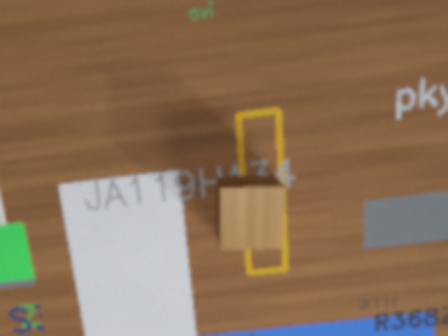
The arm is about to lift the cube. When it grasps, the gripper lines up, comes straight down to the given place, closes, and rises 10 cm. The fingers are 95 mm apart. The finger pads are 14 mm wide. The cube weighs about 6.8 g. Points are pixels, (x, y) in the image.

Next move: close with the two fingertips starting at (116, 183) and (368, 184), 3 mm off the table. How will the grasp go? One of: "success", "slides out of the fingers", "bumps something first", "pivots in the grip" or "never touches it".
success
